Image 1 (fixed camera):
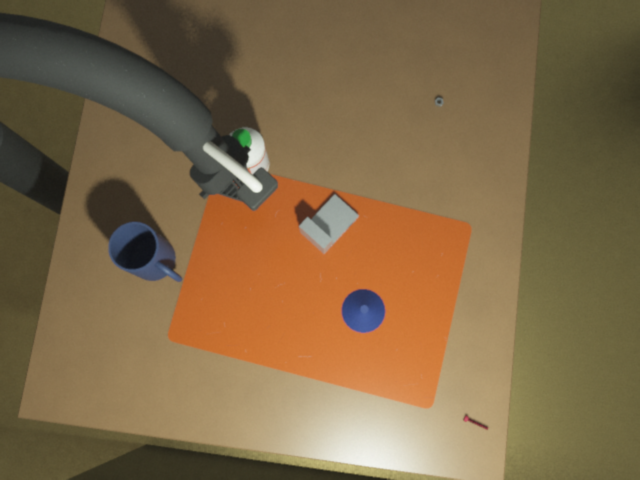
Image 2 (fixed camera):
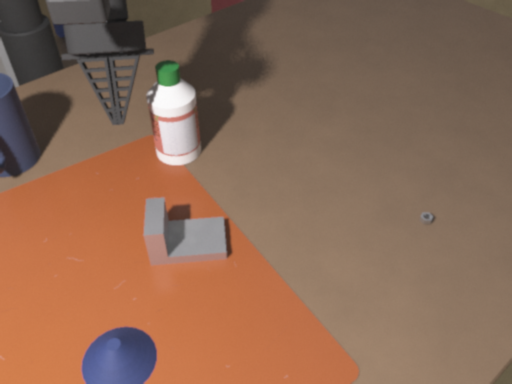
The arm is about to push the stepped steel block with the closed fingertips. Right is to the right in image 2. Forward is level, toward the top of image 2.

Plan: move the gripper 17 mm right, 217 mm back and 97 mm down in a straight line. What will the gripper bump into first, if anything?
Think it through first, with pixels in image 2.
Path of the gripper's tip: [118, 123] to [112, 343]
Height above the table: 99 mm to 2 mm
After 225 mm, a finger hits the plastic cone at [116, 331].
Answer: The plastic cone
